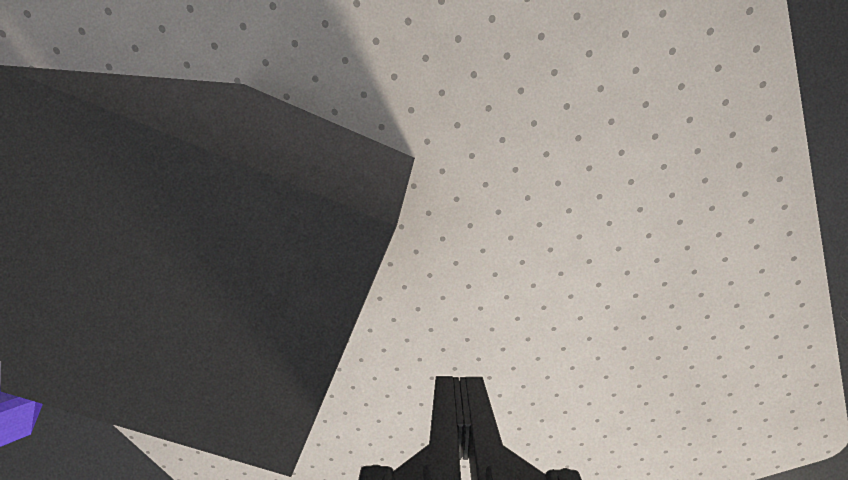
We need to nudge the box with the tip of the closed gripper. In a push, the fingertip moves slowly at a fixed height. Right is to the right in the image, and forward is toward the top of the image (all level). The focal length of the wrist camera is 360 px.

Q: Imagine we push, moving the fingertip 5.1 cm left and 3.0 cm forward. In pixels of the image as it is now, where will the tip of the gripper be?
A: [289, 311]

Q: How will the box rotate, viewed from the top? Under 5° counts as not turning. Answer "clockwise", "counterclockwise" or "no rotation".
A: no rotation

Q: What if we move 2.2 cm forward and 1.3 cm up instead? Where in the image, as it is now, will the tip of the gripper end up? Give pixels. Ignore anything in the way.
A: [464, 366]

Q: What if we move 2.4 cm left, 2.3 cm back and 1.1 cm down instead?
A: [390, 417]

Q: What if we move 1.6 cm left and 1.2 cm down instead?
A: [410, 366]

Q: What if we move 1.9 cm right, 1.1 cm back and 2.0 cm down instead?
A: [503, 376]

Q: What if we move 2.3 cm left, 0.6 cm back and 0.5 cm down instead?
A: [389, 395]
